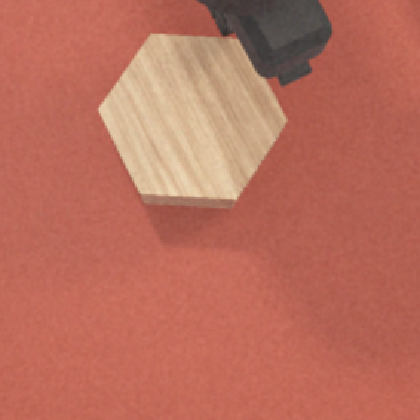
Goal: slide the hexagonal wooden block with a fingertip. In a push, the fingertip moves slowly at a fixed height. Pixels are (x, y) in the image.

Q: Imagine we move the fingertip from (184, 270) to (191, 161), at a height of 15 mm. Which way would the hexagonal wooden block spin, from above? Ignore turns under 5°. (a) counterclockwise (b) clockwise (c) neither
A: c
